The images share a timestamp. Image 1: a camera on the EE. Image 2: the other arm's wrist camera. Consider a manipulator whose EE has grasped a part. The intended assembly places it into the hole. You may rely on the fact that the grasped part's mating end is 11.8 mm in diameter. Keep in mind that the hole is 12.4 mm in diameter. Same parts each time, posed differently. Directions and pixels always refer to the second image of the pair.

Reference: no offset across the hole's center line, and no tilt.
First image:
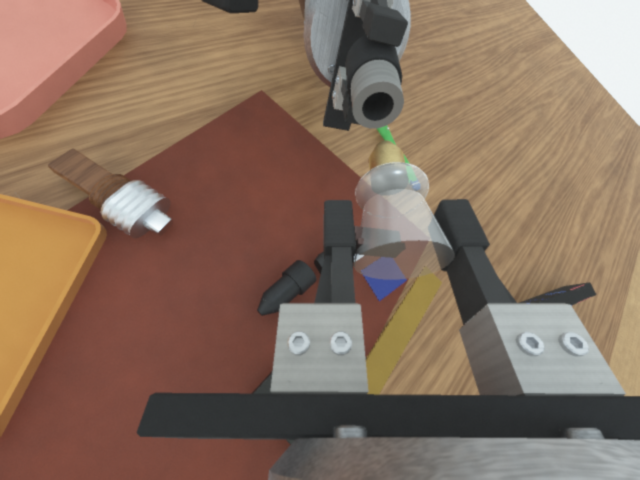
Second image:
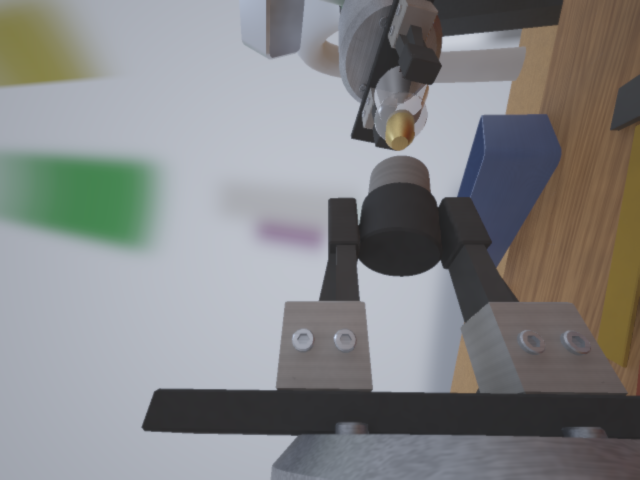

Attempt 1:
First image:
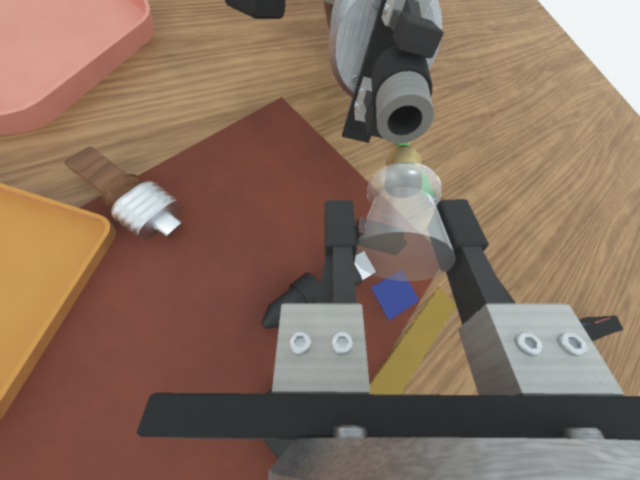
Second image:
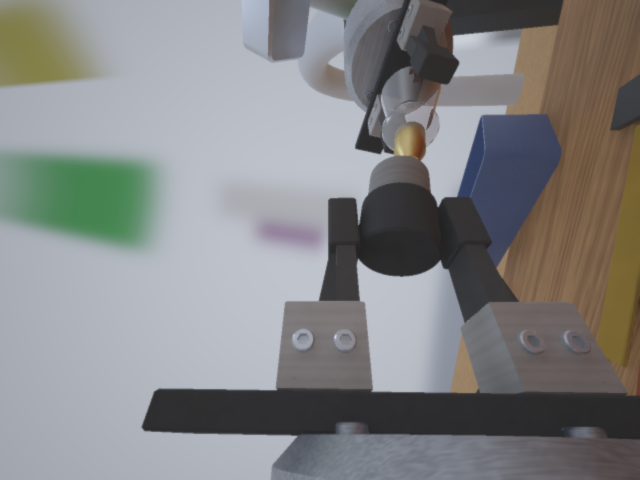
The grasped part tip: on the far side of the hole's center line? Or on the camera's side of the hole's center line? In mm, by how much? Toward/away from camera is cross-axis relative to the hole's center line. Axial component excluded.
2 mm to the far side

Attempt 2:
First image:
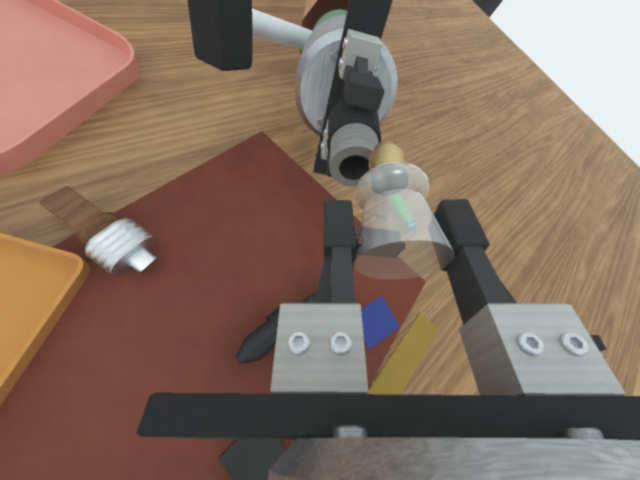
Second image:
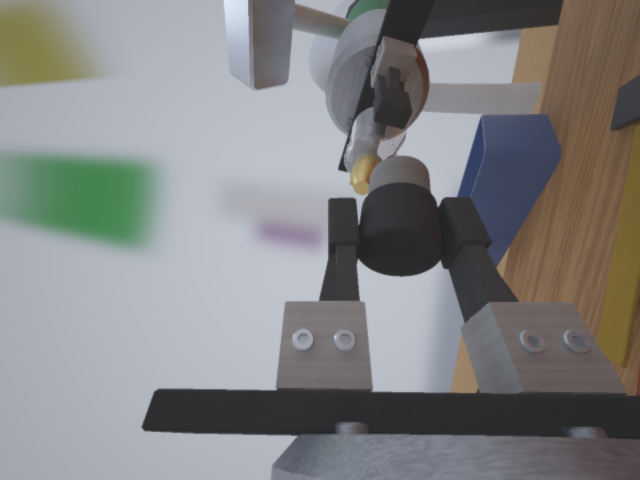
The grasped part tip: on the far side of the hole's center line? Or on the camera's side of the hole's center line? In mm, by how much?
6 mm to the far side

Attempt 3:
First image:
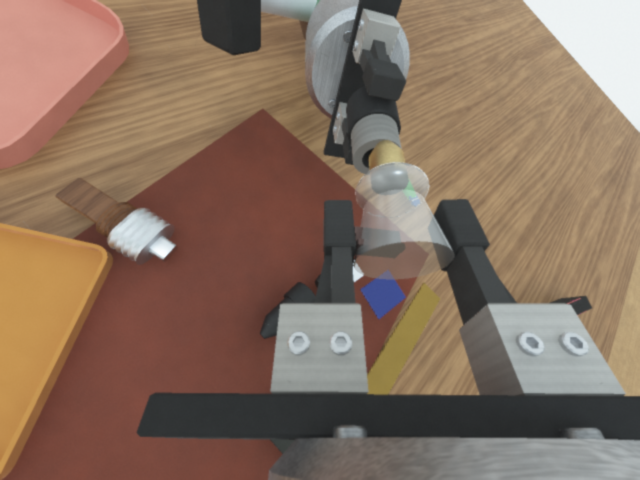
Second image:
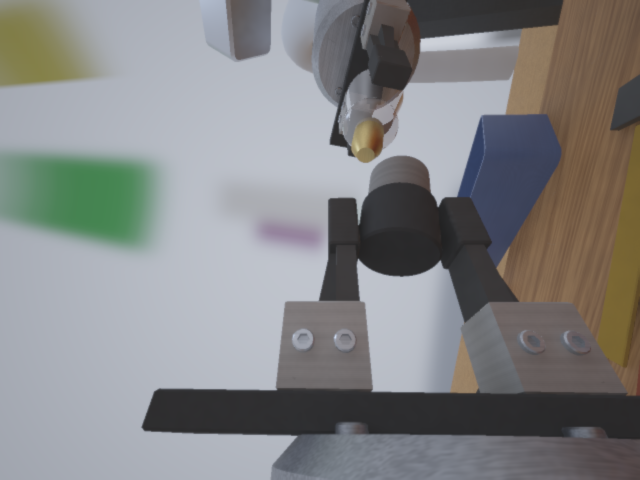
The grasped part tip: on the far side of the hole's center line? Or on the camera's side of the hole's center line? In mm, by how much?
4 mm to the camera's side
